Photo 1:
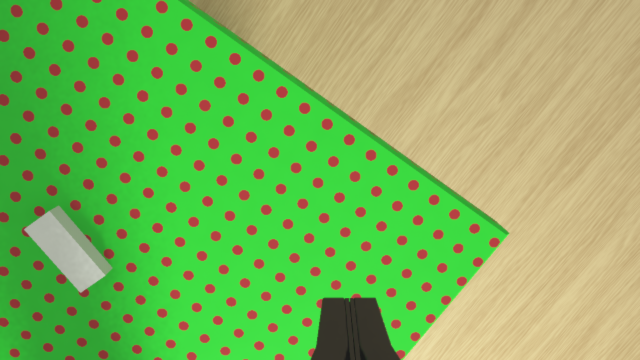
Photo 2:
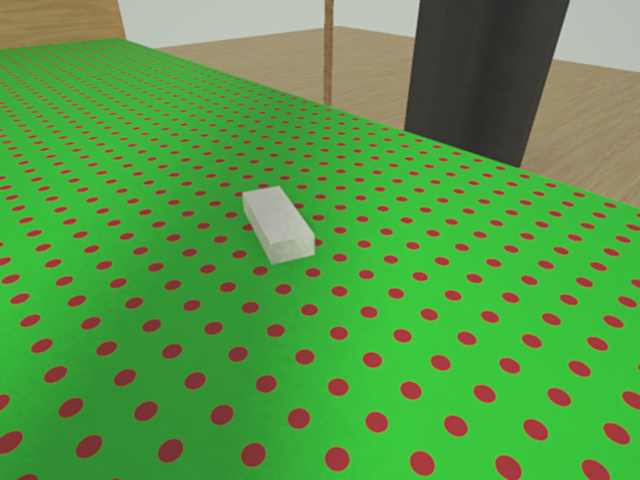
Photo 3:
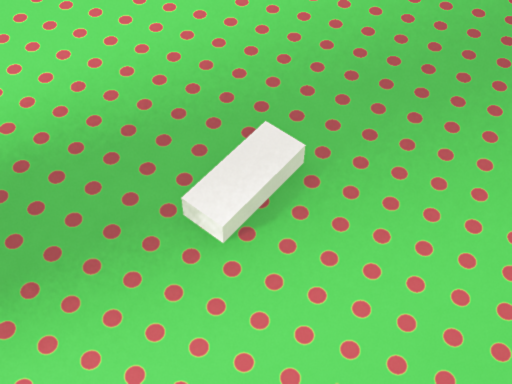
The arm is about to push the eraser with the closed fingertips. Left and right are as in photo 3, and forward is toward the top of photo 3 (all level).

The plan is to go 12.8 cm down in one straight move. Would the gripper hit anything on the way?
No
